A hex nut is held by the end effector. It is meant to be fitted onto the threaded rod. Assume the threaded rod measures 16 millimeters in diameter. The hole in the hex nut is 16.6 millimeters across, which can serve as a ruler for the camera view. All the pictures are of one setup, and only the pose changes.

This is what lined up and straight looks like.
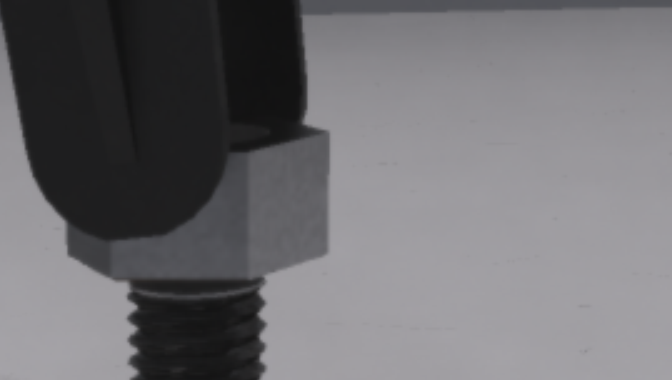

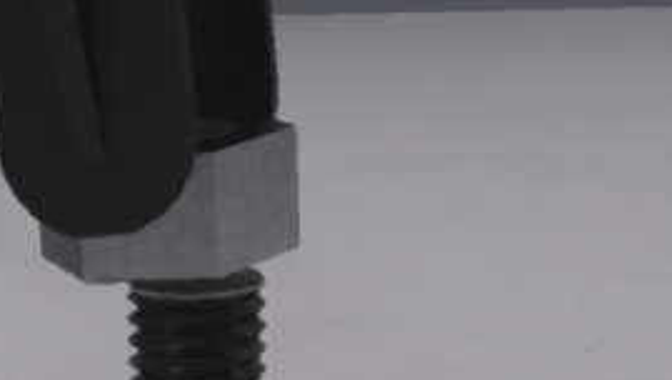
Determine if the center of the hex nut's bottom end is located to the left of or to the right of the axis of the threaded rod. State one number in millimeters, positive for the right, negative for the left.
-3
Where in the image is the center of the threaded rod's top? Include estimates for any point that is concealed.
(195, 275)
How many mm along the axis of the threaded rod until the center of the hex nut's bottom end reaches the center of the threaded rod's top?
2 mm

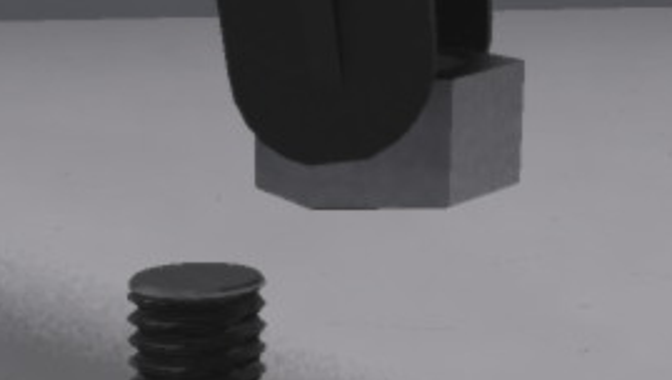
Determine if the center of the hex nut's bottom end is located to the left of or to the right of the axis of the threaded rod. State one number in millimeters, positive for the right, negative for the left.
+21
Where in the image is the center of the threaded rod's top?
(195, 275)
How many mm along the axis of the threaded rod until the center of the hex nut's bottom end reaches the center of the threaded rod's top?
8 mm

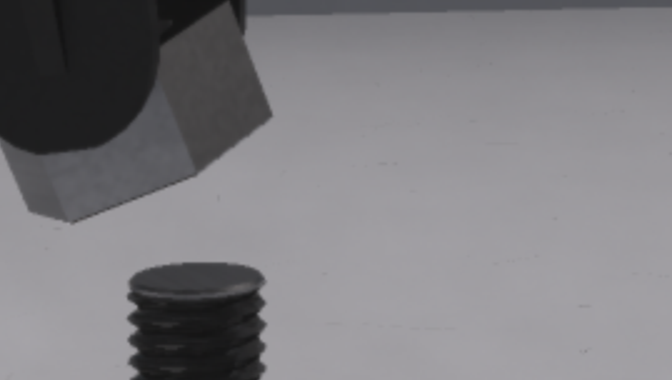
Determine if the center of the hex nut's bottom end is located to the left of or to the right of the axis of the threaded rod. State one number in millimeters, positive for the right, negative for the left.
-5
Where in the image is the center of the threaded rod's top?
(195, 275)
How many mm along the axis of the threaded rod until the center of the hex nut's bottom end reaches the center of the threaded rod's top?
12 mm

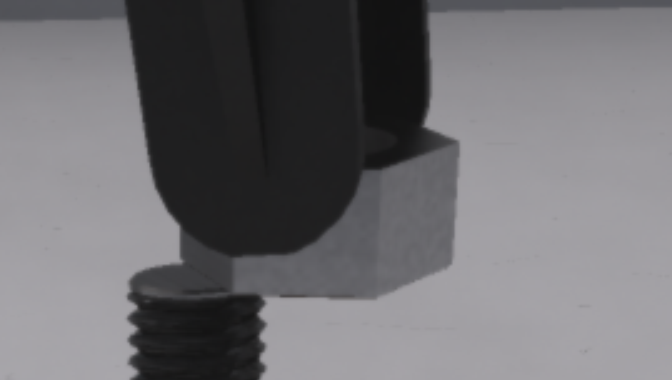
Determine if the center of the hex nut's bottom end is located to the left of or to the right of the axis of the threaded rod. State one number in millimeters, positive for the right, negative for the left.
+13
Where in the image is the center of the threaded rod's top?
(195, 275)
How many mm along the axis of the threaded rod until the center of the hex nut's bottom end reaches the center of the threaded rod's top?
2 mm

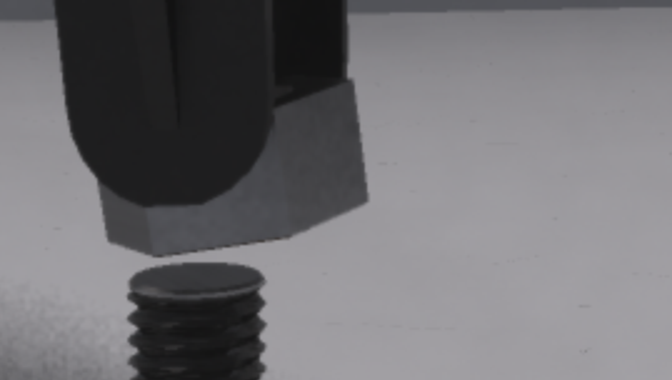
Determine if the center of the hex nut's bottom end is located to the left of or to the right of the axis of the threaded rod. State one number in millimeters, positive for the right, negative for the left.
+5
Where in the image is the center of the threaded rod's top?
(195, 275)
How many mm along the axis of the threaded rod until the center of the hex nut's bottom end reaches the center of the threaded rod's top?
6 mm

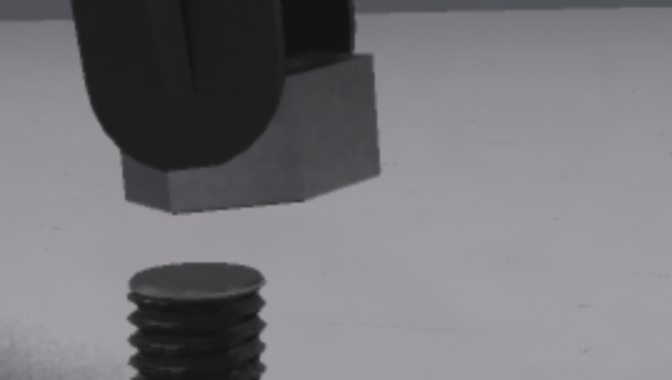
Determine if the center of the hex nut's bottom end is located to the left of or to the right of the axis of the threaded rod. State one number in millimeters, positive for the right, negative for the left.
+6
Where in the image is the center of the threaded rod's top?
(195, 275)
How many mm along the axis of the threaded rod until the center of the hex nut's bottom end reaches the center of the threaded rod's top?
8 mm

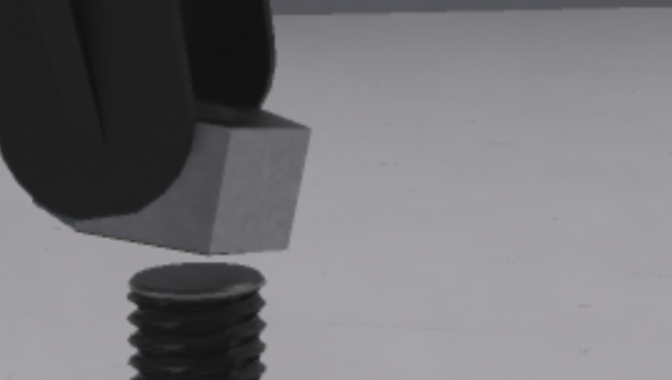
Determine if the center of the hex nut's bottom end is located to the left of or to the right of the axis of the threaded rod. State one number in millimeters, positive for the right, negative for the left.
-4
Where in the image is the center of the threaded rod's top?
(195, 275)
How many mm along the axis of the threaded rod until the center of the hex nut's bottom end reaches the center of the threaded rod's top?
5 mm
